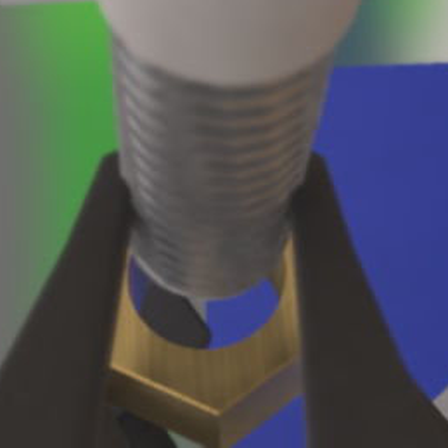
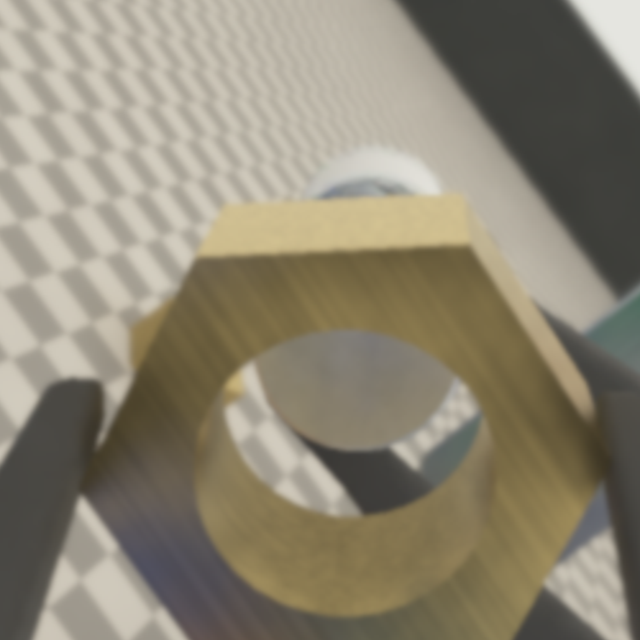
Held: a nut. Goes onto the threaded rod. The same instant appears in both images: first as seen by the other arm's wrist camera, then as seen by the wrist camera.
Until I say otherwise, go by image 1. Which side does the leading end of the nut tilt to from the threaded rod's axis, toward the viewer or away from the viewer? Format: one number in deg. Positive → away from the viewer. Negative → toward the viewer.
+3
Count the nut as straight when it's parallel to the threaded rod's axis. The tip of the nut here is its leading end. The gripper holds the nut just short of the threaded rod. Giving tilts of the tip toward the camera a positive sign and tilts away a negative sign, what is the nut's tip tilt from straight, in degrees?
-3°
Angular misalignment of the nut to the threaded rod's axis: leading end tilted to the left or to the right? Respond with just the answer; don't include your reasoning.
left
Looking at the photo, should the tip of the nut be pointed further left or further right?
It should be pointed further right.
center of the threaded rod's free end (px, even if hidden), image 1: [208, 223]
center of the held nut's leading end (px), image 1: [206, 270]
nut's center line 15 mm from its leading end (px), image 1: [209, 315]
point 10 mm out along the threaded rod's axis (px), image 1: [206, 255]
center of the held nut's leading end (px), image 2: [354, 393]
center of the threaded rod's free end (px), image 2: [359, 348]
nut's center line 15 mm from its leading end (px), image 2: [346, 464]
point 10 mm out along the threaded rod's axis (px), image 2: [356, 374]
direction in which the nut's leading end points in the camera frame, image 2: [-0.03, -0.18, 0.98]
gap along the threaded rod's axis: 15 mm
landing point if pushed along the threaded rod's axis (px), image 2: [359, 351]
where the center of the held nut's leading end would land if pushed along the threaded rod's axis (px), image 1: [210, 225]
